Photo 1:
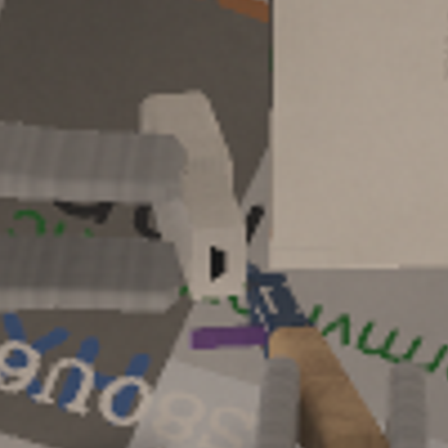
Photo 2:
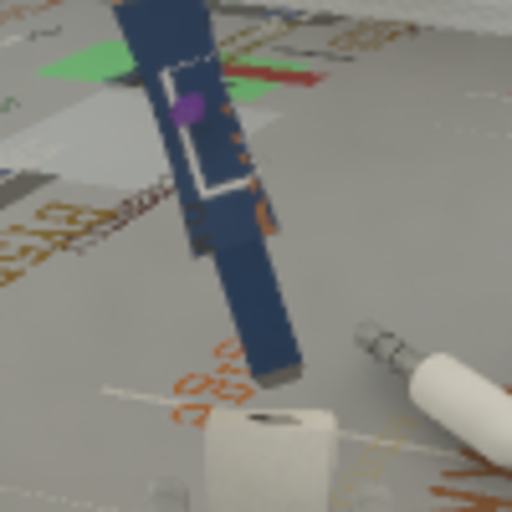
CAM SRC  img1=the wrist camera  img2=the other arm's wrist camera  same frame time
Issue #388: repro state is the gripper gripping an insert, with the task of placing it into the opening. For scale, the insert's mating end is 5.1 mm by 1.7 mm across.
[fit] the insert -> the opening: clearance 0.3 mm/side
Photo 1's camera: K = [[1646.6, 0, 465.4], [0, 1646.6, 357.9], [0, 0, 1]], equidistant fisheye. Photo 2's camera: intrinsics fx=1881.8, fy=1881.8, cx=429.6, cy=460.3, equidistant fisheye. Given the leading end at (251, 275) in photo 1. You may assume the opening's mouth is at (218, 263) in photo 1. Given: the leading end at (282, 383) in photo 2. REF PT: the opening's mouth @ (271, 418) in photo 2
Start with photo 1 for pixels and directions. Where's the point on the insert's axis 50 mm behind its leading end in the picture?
(312, 388)
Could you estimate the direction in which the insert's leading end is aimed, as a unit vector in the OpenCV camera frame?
[-0.26, -0.30, 0.92]
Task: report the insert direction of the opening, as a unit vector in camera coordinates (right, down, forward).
[-0.31, -0.59, 0.75]
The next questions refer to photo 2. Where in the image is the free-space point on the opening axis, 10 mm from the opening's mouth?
(274, 312)
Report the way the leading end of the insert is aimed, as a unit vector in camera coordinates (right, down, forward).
[0.28, 0.90, 0.33]
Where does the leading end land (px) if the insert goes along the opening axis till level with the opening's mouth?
(281, 408)
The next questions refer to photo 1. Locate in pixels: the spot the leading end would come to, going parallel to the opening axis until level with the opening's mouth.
(248, 266)
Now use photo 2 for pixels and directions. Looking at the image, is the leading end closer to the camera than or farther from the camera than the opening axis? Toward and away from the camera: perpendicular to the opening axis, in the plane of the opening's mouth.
farther
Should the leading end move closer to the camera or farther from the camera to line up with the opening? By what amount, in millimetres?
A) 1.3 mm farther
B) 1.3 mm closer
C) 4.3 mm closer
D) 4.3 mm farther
C
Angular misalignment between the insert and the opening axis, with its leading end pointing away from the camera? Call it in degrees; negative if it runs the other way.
+5
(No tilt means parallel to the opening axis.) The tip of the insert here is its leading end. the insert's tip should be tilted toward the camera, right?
yes
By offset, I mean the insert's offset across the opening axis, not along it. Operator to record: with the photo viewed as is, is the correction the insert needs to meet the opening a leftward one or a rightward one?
Leftward
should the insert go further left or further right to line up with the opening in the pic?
further left
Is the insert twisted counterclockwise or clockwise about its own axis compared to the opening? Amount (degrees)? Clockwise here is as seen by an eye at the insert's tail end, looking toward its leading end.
Unclear from this view: probably between 21° clockwise and 9° counterclockwise. A closer look or another angle would help.
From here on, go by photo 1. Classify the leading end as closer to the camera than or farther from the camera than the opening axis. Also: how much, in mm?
farther, 2.2 mm
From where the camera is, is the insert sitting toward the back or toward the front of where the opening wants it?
back
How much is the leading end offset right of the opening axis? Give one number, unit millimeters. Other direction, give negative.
+3.8
